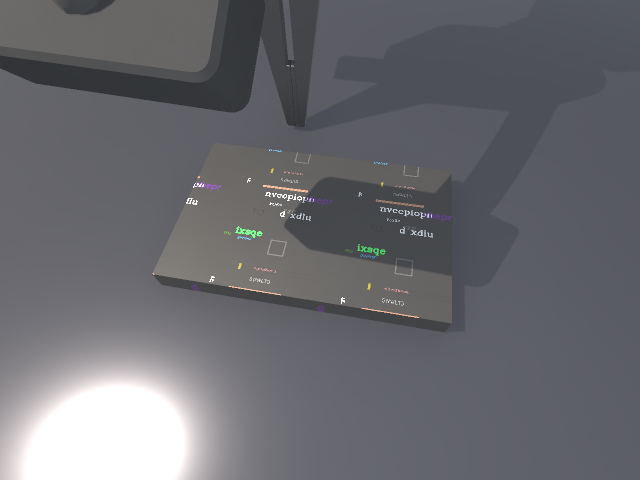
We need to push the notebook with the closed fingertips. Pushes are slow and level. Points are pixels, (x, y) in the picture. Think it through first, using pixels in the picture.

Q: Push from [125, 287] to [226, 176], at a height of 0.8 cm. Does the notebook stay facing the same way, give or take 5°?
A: Center of mass: [314, 225]
Looking along the push, its line passes 6.1 cm left of the center of mass.
Pushing on the left turns it clockwise.
Answer: No
